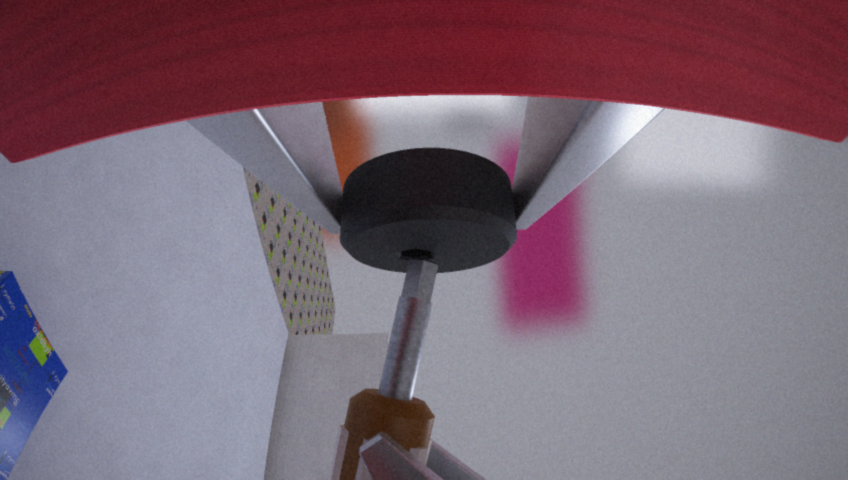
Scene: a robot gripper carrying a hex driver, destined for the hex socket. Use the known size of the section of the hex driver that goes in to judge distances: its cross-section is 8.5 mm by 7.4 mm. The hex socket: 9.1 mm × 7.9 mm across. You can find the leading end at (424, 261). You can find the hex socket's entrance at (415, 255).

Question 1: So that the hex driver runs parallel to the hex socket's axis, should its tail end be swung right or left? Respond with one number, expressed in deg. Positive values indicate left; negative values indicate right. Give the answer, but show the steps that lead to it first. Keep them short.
Leading end at (424, 261)
30 mm back along its center line: (398, 378)
If it were straight, that would be at (426, 381)
The difference has a component of 27.7 px left
At about 4.14 px/mm, that's 27.7 / 4.14 = 6.7 mm
Its tail end leans asin(6.7 / 30) = 13° that way, so its leading end points right
Answer: -13

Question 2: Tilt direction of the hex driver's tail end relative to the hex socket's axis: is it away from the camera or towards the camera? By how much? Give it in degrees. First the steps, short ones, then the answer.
If it were straight, the hex driver would be seen about 73° from end-on
It's seen about 77° from end-on
Its tail end leans 77 - 73 = 4° away from the camera, so its leading end points towards the camera
Answer: Away, 4 degrees

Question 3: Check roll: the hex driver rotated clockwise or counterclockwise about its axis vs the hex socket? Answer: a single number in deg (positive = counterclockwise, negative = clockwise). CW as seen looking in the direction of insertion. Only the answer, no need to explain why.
-2
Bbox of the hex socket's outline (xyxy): [400, 250, 431, 260]
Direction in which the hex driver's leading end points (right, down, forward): [0.21, -0.94, 0.27]
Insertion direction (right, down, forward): [-0.02, -0.94, 0.35]
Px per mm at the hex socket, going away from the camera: 1.2
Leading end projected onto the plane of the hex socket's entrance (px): (423, 255)
